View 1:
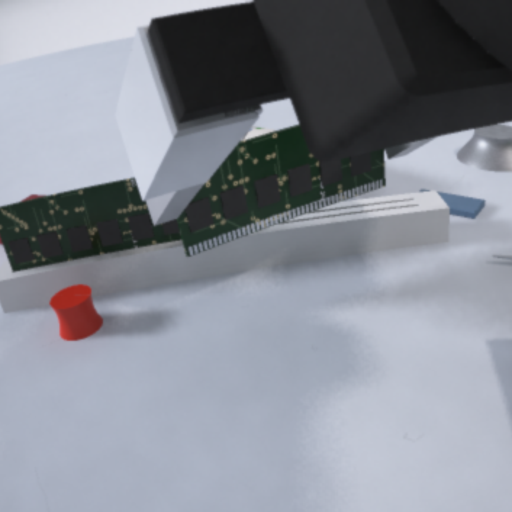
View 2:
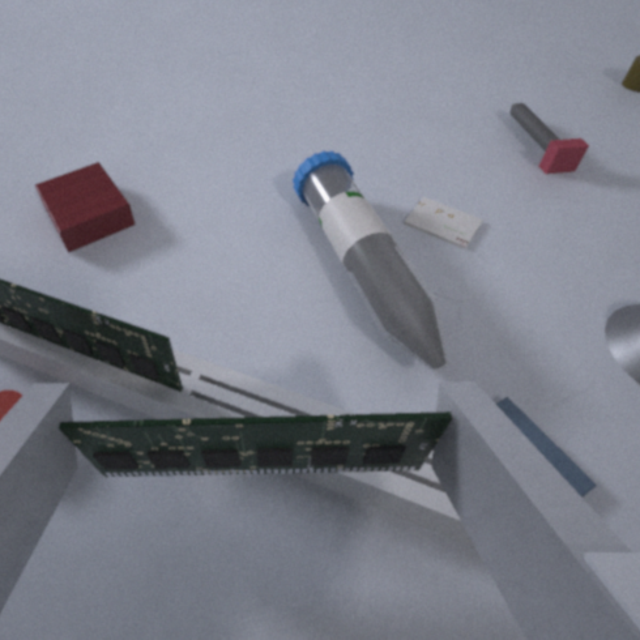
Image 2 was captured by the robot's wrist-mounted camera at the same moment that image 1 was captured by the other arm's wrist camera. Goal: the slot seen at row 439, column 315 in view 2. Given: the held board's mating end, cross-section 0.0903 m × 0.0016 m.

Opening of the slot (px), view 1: [317, 217]
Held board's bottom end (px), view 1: [291, 217]
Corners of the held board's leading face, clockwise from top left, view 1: [191, 254], [379, 186], [381, 188], [192, 255]
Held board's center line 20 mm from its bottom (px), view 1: [285, 172]
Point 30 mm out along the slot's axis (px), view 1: [310, 152]
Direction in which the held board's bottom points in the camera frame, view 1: [0.09, 0.76, 0.64]
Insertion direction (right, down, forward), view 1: [0.09, 0.79, 0.60]
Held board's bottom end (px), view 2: [259, 471]
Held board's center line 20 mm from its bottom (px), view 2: [255, 446]
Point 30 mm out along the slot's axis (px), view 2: [323, 395]
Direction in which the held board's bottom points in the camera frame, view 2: [0.06, 0.67, 0.74]
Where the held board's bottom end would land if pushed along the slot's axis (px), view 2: [259, 483]
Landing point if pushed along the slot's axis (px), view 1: [294, 241]
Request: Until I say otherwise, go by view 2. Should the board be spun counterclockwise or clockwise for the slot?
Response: Clockwise
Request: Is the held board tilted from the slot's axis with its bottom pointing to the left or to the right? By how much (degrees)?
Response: Right, 1°
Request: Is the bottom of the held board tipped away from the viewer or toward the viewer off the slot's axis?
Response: Away
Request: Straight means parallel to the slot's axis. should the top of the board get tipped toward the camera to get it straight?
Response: no
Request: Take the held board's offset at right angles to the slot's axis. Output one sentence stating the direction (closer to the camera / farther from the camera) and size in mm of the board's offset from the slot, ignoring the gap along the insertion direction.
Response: The board is 15.2 mm closer to the camera.
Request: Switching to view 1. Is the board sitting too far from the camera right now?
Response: No
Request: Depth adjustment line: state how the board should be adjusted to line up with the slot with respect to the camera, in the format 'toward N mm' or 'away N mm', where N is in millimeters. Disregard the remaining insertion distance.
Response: away 19.9 mm
